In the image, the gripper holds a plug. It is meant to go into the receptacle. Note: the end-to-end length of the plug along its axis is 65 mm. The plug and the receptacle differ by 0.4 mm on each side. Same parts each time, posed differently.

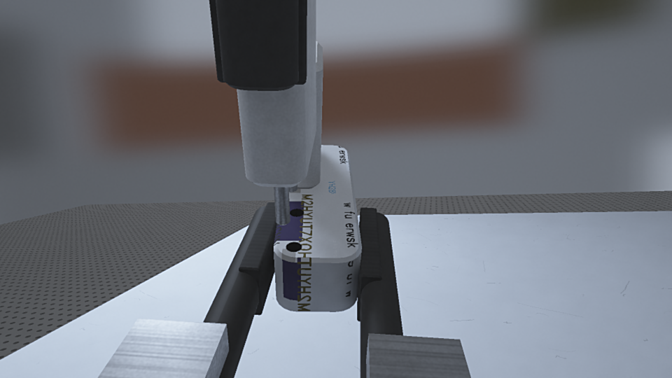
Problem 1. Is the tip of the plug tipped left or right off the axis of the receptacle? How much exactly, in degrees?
1° right
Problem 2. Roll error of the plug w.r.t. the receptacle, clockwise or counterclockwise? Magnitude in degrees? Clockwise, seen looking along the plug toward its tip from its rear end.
4° clockwise
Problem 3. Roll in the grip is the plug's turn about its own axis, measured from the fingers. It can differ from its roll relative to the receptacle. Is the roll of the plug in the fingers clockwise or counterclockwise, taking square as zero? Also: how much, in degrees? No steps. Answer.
4° clockwise
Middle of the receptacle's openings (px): (295, 228)

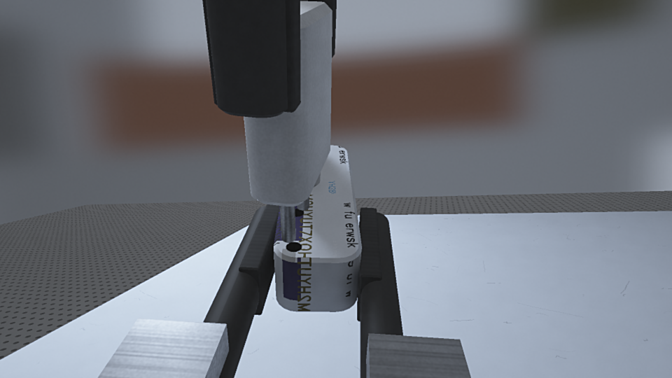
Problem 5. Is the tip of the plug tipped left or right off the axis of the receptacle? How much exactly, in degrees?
1° right
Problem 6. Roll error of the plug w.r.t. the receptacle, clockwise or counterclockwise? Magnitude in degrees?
12° clockwise
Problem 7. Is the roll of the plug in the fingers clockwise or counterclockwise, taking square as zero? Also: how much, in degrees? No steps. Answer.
1° clockwise
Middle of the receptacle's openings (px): (295, 228)

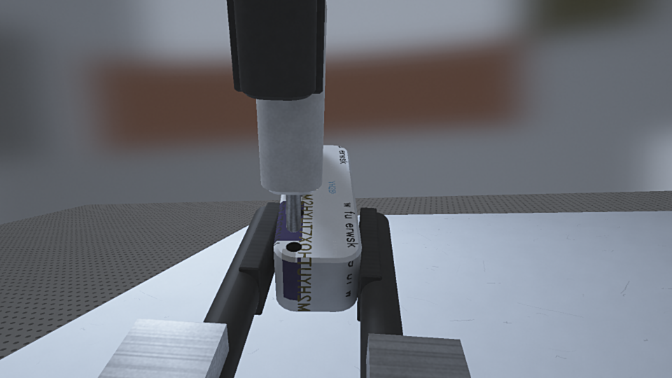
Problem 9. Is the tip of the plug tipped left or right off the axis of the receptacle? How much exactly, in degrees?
0°
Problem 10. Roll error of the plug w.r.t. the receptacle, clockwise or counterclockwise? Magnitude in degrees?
0°
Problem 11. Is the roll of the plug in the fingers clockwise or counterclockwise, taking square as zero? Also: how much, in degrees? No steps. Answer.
0°
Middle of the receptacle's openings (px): (295, 228)

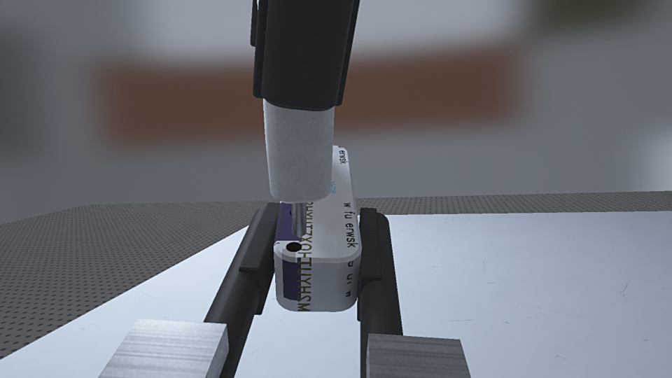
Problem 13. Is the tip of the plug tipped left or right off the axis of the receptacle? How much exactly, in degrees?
0°
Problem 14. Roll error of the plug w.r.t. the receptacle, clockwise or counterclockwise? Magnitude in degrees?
9° counterclockwise
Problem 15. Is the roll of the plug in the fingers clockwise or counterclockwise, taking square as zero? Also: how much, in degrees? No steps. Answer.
0°
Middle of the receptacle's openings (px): (295, 228)

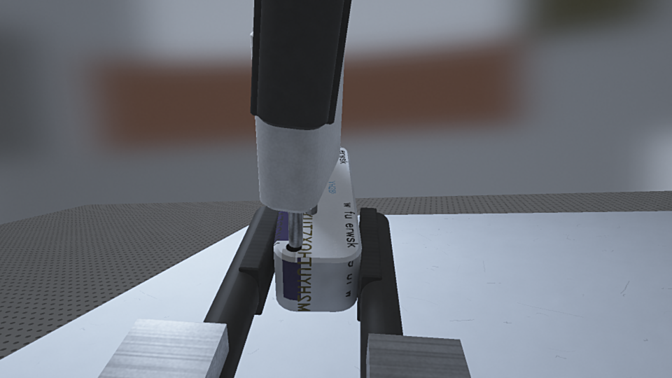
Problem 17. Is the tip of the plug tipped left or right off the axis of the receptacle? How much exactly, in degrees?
0°
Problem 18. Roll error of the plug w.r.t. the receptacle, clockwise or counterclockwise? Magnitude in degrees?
13° clockwise
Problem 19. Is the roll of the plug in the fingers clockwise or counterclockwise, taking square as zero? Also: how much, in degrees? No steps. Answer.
13° clockwise
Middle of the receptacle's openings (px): (295, 228)

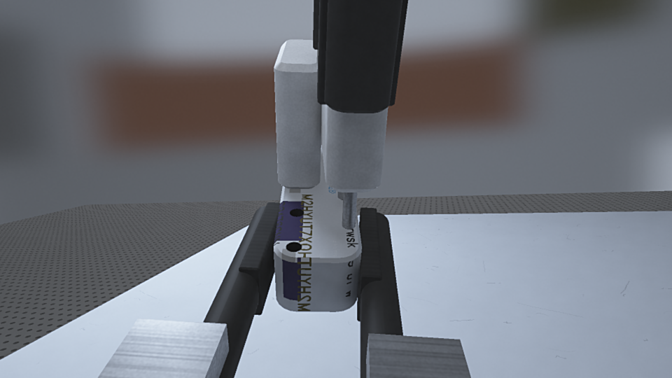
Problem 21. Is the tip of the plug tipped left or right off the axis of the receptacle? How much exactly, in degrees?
1° right
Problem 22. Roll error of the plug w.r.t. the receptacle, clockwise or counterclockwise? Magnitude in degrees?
2° counterclockwise
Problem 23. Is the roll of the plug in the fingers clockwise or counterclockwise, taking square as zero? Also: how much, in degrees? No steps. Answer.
0°
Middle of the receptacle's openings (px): (295, 228)
